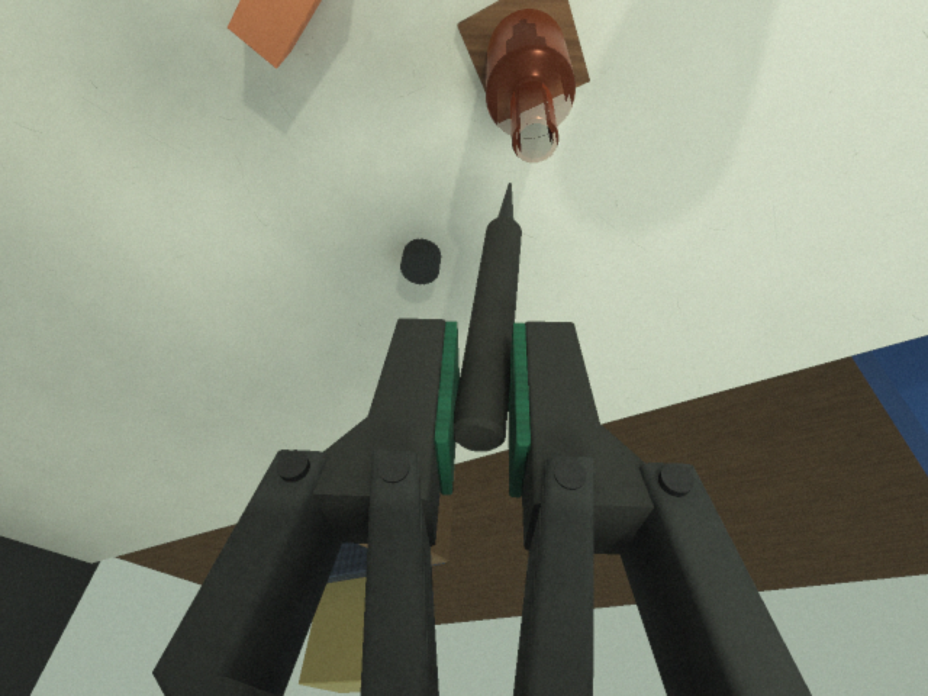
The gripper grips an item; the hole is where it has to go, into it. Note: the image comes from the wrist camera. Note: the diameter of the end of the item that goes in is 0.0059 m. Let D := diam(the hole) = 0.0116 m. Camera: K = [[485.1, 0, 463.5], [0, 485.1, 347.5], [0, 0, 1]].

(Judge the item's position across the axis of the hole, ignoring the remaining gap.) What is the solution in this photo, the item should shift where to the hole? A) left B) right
B
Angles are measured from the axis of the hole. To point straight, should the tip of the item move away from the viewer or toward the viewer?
toward
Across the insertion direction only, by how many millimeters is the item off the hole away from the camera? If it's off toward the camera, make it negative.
+8.8 mm
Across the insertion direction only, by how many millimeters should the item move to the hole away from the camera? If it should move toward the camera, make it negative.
-8.8 mm
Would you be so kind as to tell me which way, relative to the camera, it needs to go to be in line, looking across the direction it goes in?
Toward the camera
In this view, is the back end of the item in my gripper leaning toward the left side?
Yes
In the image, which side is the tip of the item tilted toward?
Right
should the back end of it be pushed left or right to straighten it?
right
